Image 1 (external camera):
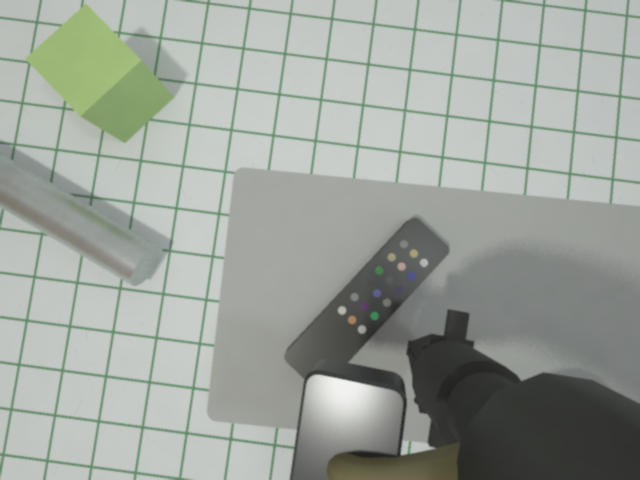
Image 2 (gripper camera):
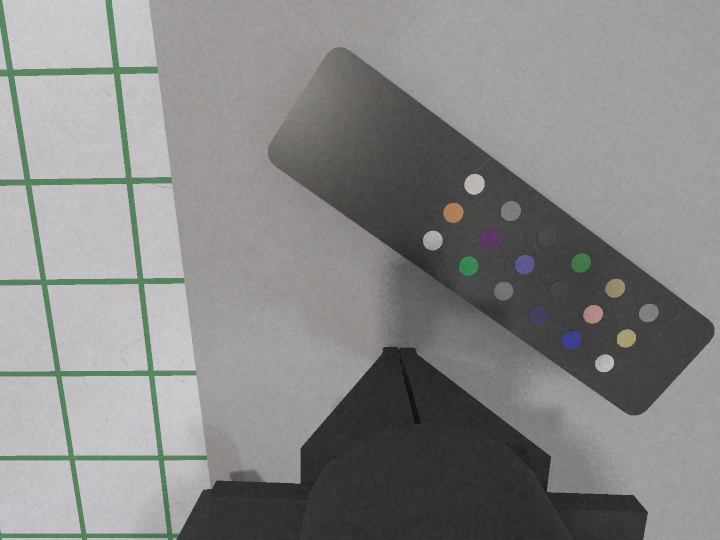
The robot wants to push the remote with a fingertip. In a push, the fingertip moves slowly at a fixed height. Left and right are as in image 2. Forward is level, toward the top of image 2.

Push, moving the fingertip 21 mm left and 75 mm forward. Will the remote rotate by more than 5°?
Yes.

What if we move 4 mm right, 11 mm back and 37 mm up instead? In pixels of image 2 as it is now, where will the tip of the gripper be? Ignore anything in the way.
(416, 448)

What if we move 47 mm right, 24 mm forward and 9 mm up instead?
(529, 317)

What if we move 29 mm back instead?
(396, 435)

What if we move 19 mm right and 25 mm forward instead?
(449, 306)

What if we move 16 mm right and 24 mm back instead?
(437, 423)
